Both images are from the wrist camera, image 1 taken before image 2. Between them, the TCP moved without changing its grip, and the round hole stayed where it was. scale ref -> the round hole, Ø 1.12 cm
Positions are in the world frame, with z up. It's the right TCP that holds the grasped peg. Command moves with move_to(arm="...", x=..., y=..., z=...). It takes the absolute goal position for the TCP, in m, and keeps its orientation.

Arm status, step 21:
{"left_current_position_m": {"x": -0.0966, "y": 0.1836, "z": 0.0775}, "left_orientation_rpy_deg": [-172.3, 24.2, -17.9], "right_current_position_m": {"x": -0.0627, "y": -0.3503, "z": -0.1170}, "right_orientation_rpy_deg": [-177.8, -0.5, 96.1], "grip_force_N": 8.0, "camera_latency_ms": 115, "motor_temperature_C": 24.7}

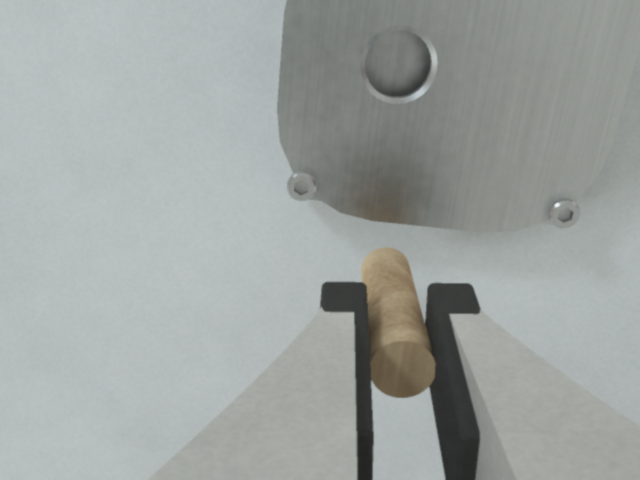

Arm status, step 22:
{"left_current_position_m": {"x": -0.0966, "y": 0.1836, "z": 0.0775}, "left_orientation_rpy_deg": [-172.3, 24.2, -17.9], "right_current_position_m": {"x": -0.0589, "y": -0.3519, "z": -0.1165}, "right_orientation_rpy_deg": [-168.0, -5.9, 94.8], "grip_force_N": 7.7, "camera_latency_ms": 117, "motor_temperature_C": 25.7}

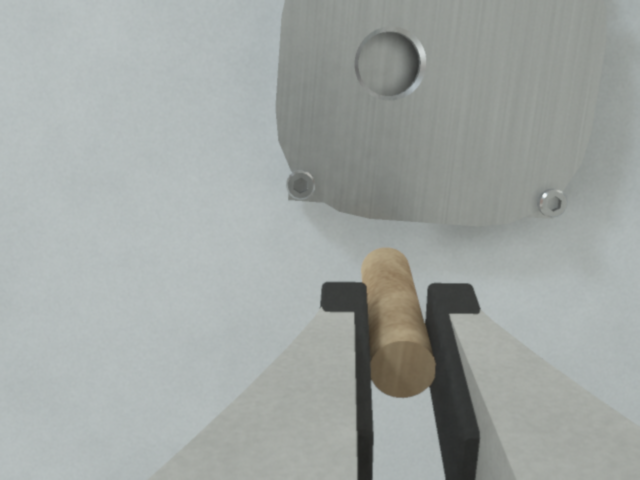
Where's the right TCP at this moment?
{"x": -0.0589, "y": -0.3519, "z": -0.1165}
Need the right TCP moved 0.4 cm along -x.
move_to(arm="right", x=-0.0629, y=-0.3519, z=-0.1165)
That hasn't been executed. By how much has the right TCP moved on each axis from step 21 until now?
{"x": 0.0038, "y": -0.0016, "z": 0.0005}
